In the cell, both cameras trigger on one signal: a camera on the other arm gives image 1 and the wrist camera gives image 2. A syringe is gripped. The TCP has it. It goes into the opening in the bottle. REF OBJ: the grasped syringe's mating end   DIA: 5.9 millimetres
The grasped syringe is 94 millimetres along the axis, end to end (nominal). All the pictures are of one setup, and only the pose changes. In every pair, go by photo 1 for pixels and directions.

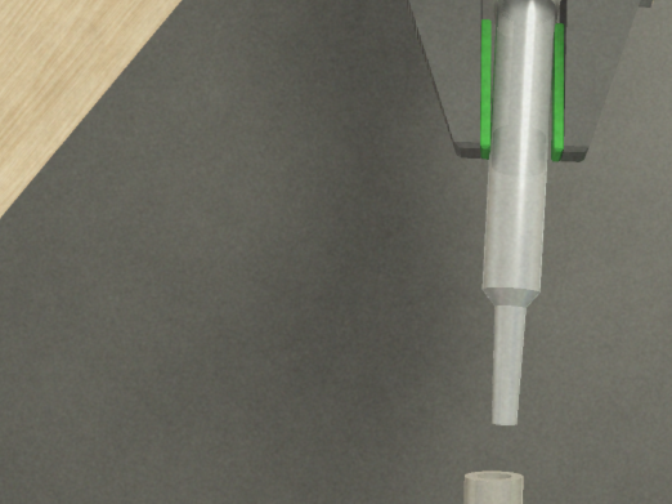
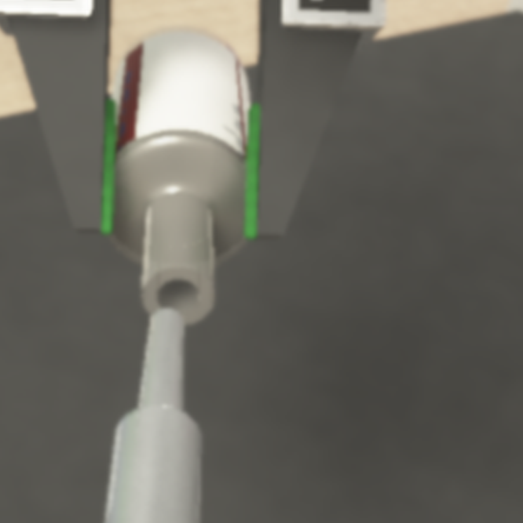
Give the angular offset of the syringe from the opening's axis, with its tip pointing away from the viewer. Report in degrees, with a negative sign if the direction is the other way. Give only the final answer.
1.2
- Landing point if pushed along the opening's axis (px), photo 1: [502, 478]

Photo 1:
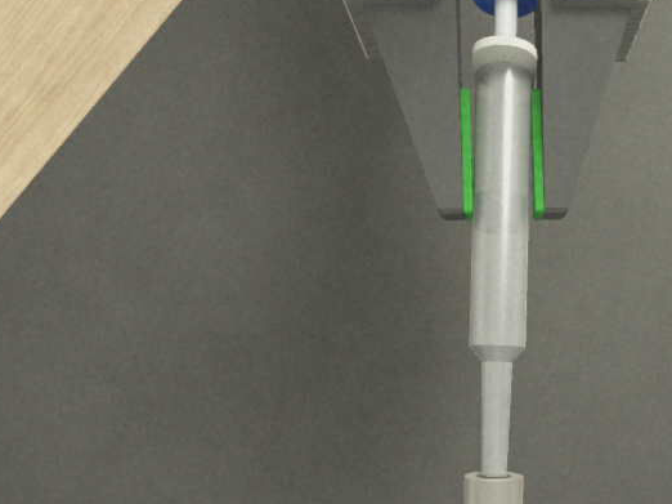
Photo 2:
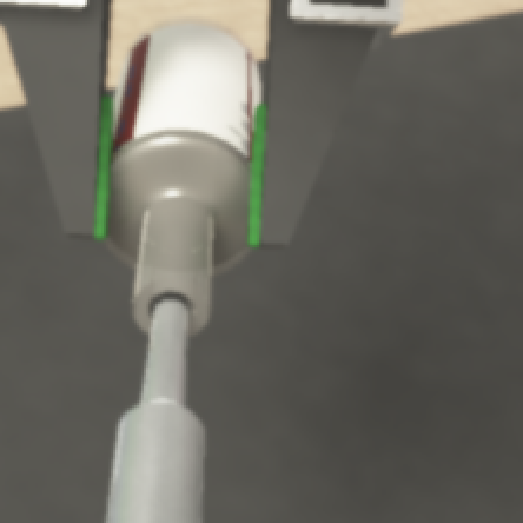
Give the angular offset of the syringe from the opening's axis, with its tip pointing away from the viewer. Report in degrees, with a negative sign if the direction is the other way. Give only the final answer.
0.0
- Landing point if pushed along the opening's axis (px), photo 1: [494, 475]

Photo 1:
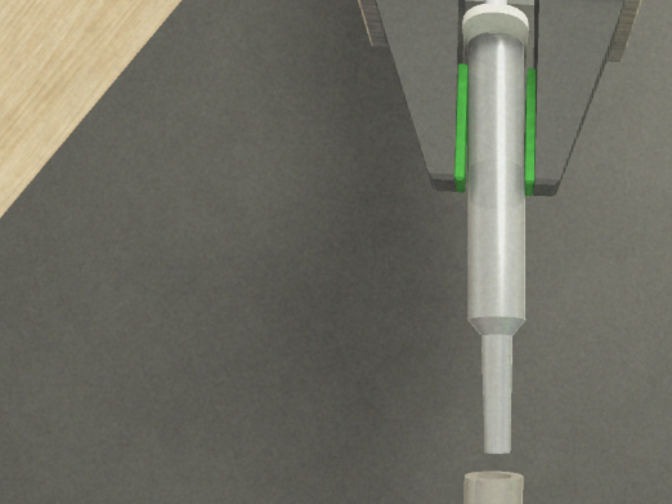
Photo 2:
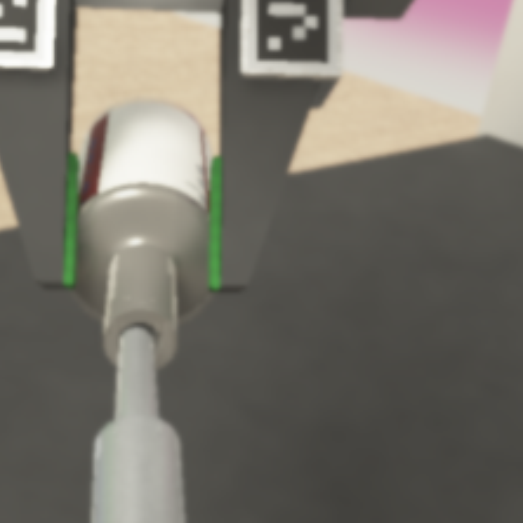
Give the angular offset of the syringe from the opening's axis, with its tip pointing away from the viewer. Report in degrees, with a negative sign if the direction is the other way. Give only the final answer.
-2.2
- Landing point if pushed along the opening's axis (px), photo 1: [496, 478]

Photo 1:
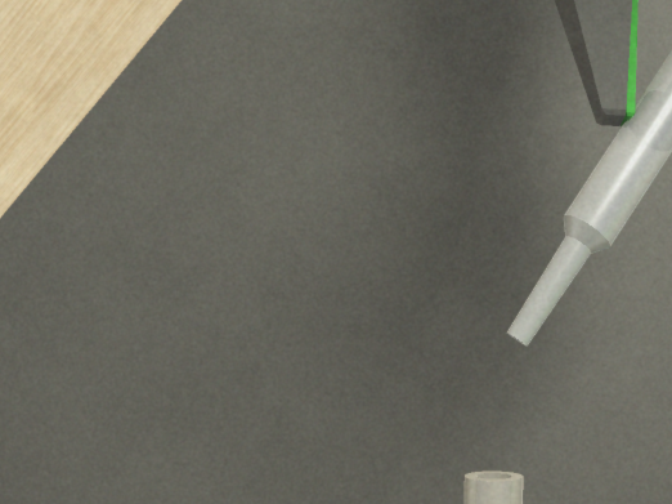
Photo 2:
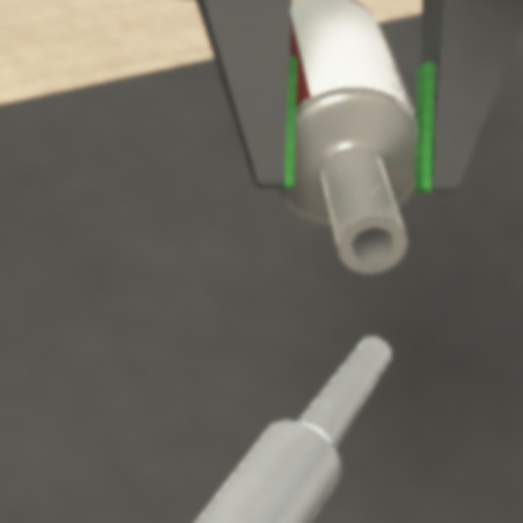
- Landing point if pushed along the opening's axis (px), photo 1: [513, 475]
